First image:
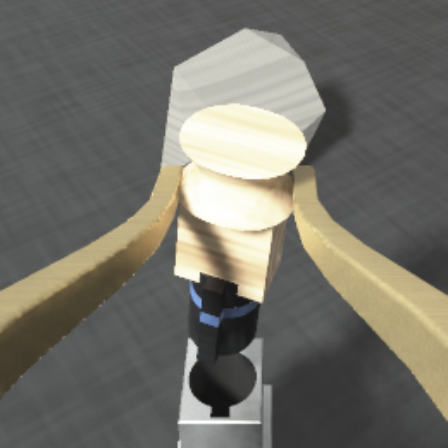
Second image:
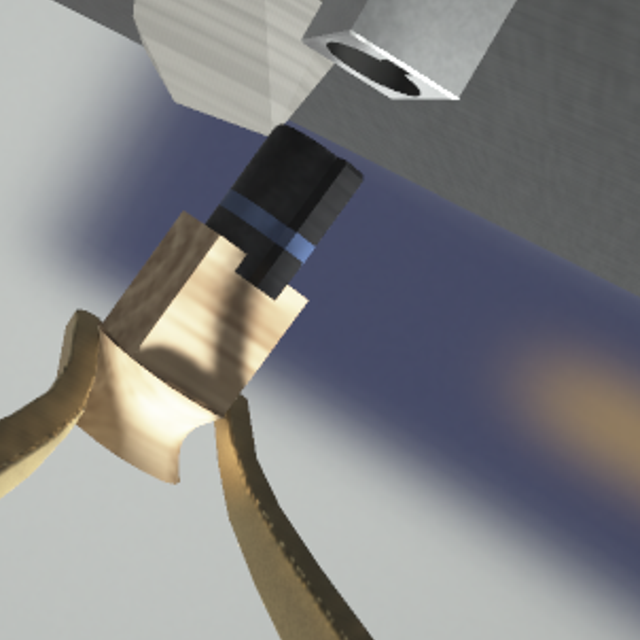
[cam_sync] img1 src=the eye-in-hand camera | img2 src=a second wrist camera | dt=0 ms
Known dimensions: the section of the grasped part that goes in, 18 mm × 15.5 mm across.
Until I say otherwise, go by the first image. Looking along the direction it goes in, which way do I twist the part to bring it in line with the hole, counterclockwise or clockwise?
Twist it 17° counterclockwise.
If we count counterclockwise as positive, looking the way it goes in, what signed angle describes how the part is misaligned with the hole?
-17°
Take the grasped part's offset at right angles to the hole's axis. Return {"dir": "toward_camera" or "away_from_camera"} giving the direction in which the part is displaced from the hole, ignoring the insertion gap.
{"dir": "away_from_camera"}
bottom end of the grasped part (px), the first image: (221, 328)
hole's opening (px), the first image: (222, 377)
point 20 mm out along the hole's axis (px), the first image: (219, 316)
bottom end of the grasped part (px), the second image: (319, 152)
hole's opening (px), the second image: (373, 69)
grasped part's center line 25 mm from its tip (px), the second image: (221, 287)
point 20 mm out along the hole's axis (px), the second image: (304, 188)
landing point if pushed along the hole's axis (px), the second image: (368, 69)
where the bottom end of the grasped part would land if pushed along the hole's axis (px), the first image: (223, 371)
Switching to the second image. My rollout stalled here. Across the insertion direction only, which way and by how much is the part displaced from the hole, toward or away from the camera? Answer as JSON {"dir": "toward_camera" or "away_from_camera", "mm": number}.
{"dir": "away_from_camera", "mm": 2}
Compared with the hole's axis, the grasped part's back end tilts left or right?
left
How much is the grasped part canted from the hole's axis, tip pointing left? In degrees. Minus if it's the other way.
-6
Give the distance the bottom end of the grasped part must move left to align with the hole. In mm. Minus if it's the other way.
-1
